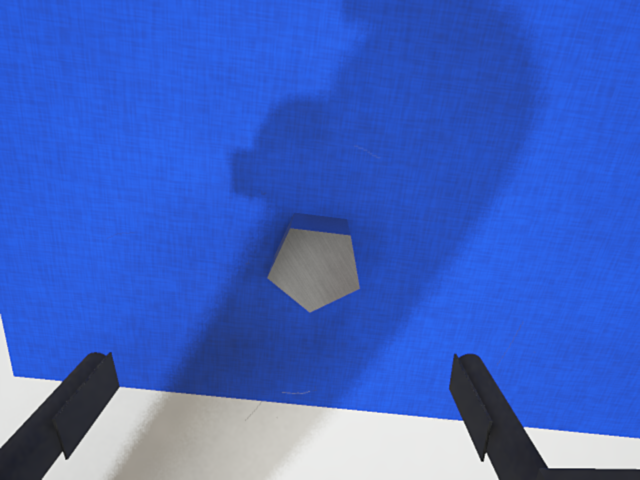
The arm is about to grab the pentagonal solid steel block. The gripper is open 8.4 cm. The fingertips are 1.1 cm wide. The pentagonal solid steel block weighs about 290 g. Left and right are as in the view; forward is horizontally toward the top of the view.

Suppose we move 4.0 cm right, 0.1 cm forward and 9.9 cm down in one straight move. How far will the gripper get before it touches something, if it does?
About 9.6 cm

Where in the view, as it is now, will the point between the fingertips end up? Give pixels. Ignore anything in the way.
(382, 235)

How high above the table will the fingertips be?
1.7 cm

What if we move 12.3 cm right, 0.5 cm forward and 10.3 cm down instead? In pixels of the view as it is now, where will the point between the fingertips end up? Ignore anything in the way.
(548, 225)

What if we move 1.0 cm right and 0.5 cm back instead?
(324, 387)
